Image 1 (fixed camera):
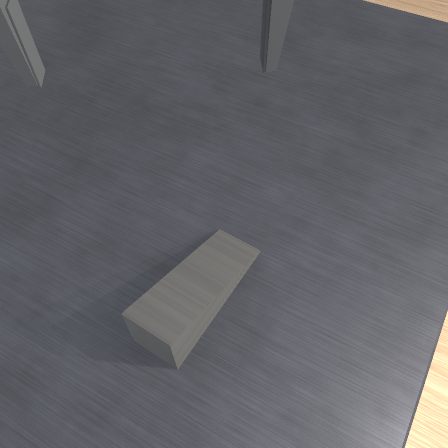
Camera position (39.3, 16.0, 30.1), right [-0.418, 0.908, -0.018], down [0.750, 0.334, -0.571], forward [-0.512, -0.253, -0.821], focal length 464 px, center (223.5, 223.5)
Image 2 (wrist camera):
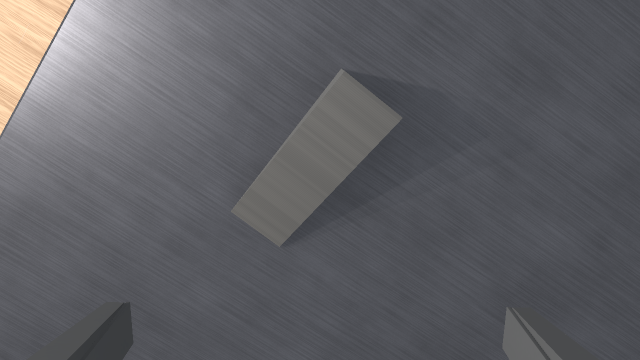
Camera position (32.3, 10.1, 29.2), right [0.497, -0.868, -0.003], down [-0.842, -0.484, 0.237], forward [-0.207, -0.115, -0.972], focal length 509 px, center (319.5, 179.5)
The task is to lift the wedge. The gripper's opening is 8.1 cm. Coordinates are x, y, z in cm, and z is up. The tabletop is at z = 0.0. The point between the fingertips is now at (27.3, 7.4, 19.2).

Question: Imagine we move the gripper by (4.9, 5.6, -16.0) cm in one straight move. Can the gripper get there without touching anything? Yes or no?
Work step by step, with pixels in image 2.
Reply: Path of the gripper's tip: (318, 324) to (270, 26)
Height above the table: 19.2 cm to 3.2 cm
Nothing is in the way.
Answer: Yes
